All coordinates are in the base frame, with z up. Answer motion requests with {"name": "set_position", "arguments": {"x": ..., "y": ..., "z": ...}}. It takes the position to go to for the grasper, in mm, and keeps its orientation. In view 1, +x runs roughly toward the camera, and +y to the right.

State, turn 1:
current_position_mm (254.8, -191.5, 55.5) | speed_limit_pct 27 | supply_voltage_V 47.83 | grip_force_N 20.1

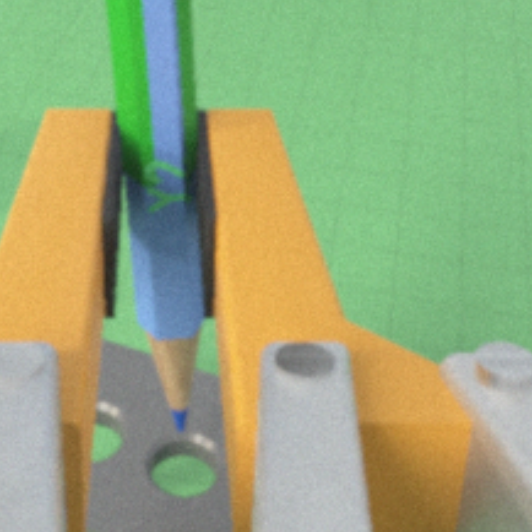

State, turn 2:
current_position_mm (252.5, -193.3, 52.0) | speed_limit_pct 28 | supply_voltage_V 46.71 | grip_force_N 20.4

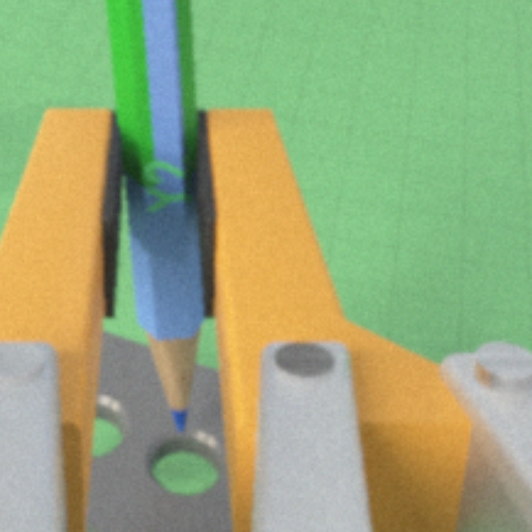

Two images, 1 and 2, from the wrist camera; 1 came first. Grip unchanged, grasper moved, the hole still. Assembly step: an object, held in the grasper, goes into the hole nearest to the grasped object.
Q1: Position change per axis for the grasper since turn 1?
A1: (-2.3, -1.8, -3.5)
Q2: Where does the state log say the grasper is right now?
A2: (252.5, -193.3, 52.0)
